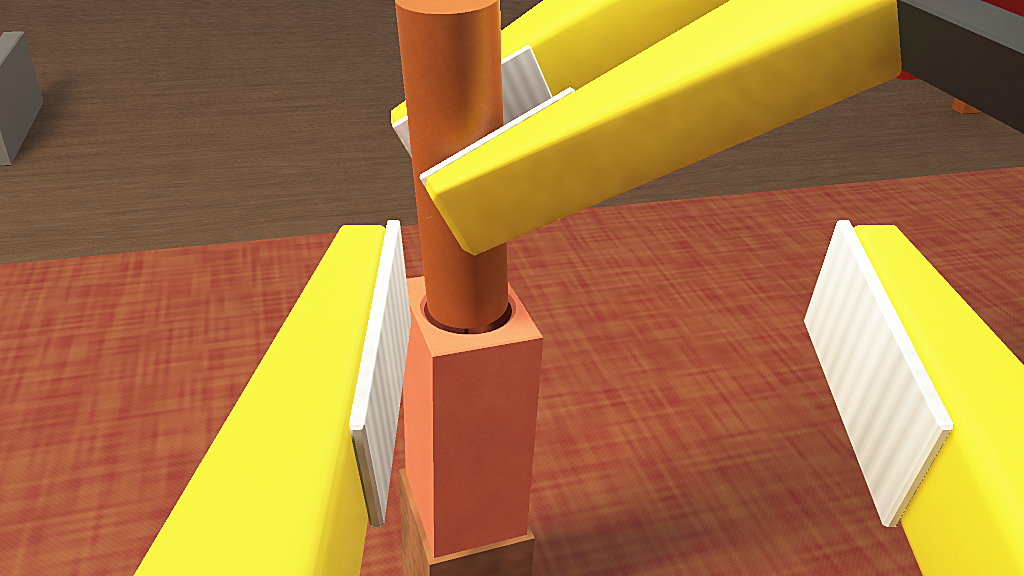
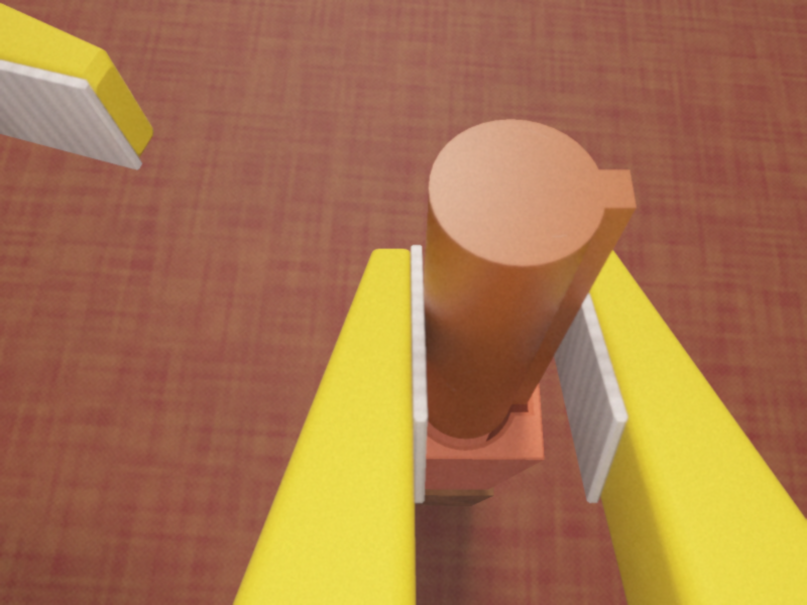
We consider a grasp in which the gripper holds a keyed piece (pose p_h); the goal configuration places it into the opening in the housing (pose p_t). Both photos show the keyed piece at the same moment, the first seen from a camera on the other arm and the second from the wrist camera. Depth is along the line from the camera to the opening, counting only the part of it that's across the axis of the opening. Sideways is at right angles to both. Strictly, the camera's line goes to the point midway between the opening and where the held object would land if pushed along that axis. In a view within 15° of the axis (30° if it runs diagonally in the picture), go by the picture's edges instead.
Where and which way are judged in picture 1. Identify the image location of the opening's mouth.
[468, 306]
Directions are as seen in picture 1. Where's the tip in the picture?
[467, 302]
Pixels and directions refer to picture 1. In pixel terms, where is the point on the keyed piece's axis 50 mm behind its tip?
[453, 93]
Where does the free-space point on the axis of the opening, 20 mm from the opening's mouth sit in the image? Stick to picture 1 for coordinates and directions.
[469, 228]
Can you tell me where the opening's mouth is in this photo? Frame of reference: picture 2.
[463, 394]
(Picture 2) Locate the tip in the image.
[464, 392]
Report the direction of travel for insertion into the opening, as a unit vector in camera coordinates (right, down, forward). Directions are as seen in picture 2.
[-0.05, 0.35, 0.94]
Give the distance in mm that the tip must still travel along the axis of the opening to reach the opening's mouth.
1 mm
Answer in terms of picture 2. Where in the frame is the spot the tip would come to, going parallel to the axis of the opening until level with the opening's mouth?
[463, 393]
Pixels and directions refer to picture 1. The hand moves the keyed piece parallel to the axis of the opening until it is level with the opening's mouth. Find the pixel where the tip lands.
[467, 306]
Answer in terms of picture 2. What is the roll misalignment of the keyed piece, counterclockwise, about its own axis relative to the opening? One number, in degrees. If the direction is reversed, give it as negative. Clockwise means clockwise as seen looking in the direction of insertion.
0
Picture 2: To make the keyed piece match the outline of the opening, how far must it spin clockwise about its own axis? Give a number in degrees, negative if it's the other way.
0
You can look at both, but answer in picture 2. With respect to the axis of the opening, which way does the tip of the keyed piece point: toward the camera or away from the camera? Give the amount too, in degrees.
Toward, 3 degrees
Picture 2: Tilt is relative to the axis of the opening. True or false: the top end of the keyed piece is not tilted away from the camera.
False
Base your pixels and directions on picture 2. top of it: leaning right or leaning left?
left
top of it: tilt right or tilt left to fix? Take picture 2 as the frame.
right
